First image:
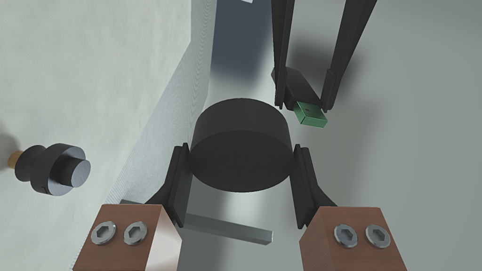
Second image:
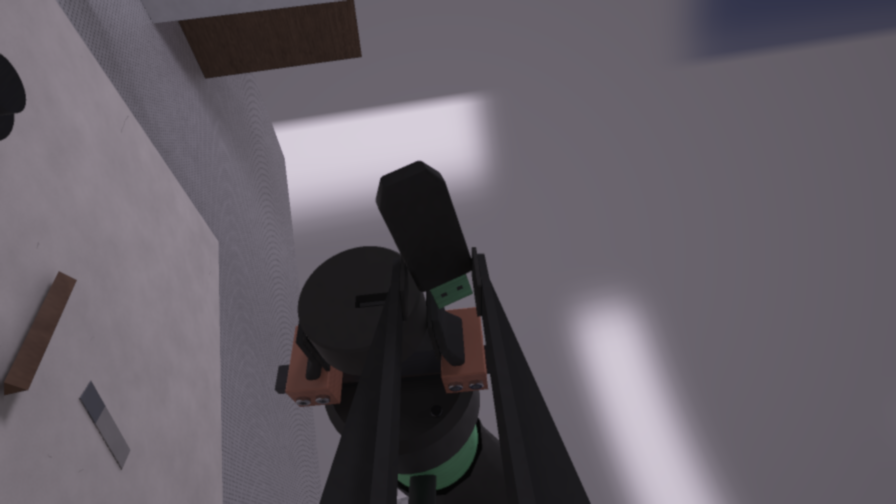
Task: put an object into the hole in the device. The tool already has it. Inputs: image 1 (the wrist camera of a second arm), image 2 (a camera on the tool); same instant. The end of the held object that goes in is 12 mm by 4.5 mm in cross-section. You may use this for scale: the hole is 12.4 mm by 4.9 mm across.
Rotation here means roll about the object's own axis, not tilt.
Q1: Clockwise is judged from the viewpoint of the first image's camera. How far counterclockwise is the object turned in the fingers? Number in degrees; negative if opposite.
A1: -16.6
